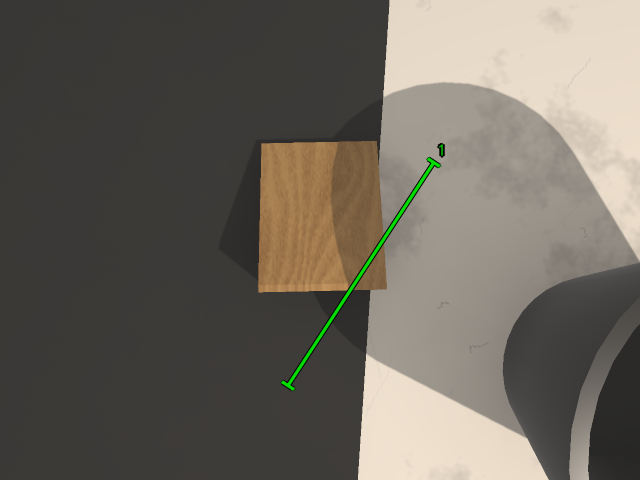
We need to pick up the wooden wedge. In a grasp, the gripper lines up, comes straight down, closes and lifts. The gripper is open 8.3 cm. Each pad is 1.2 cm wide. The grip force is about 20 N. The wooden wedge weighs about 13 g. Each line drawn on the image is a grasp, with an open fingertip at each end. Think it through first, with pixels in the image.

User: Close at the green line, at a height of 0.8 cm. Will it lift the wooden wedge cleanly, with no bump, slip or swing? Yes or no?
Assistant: Open fingertips: (287, 385) and (433, 162)
Way in: clear.
The fingers overlap it by 1.4 cm from their tips.
They meet a corner or a slope.
That's too steep for friction to hold.
Answer: No
